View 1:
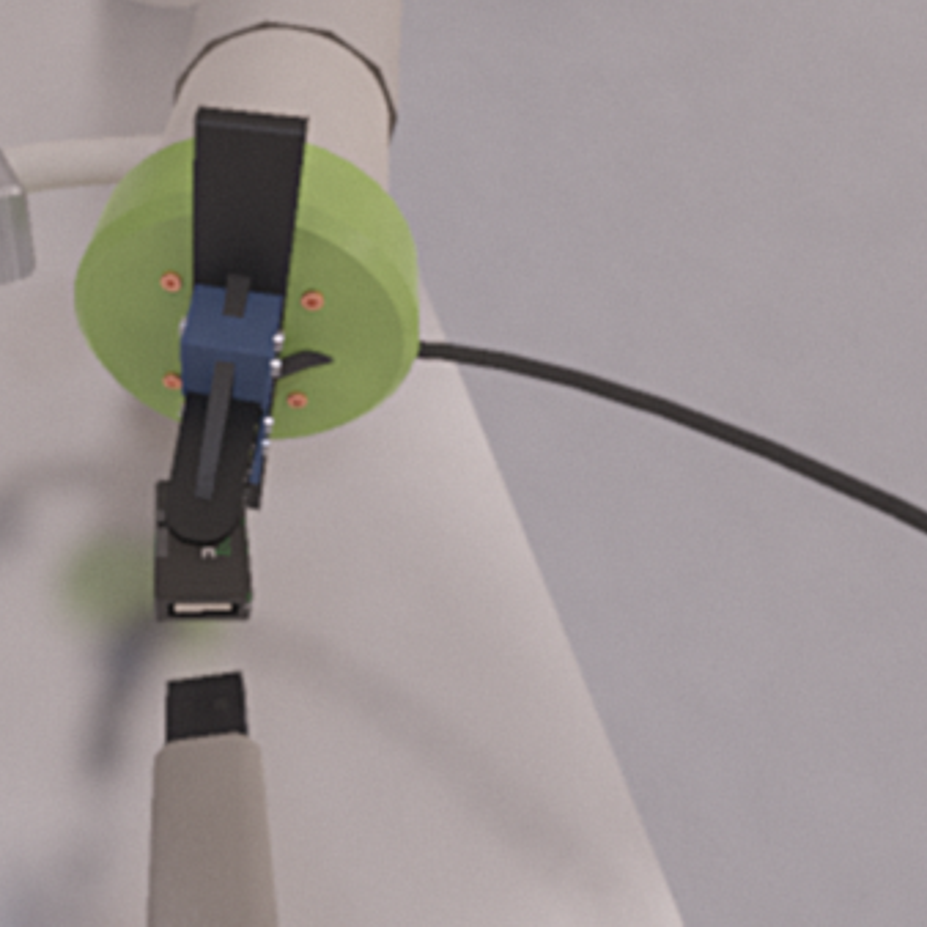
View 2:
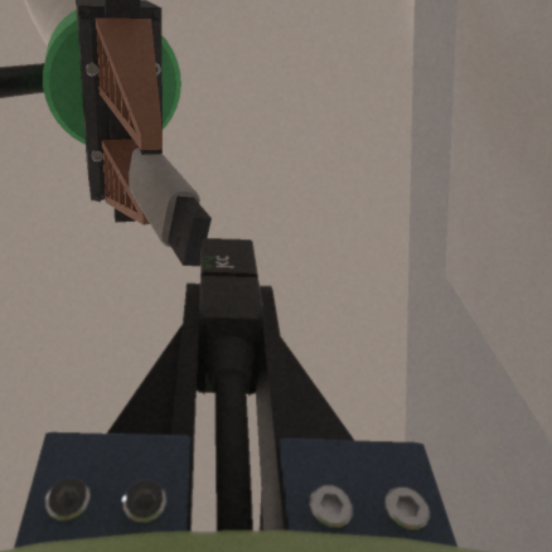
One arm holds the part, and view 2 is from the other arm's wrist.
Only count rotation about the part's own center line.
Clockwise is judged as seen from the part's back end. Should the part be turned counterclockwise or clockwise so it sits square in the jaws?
clockwise
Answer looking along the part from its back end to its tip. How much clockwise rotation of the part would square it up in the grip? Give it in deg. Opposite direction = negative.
11
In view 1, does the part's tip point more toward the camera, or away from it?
away
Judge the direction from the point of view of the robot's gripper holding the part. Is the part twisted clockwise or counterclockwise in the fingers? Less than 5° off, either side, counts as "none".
counterclockwise
